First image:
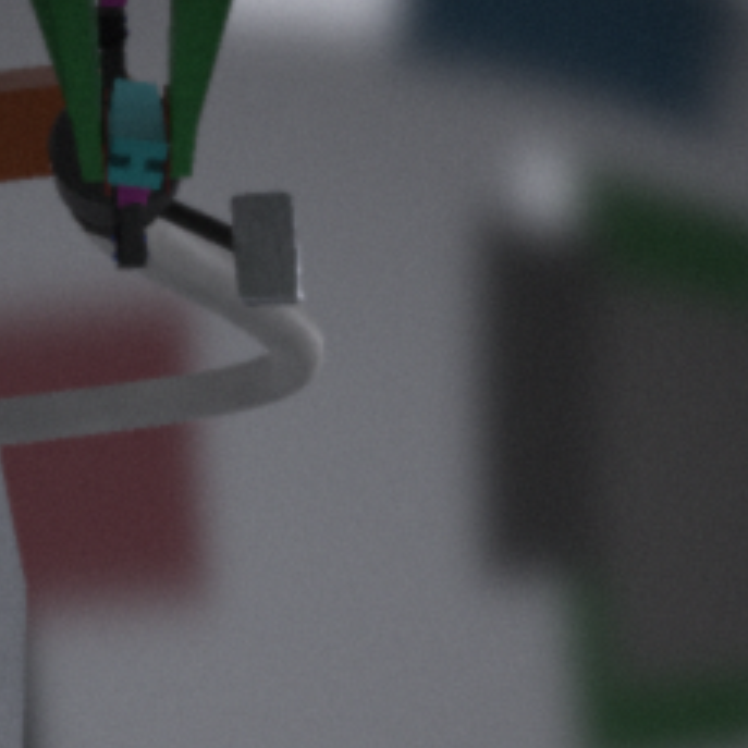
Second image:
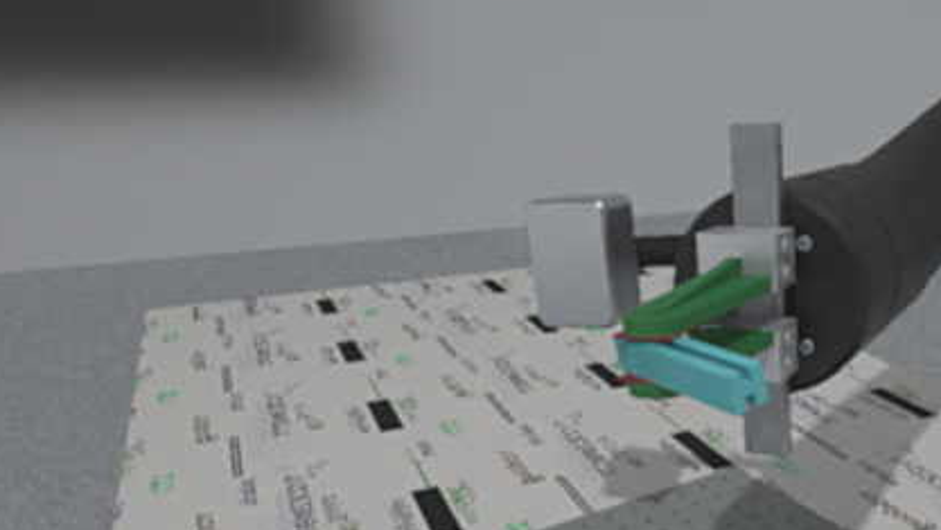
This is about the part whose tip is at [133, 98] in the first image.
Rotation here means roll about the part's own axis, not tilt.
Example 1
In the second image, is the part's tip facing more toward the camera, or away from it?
Toward
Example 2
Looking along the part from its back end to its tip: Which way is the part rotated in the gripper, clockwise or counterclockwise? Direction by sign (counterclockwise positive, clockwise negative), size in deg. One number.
-10.4
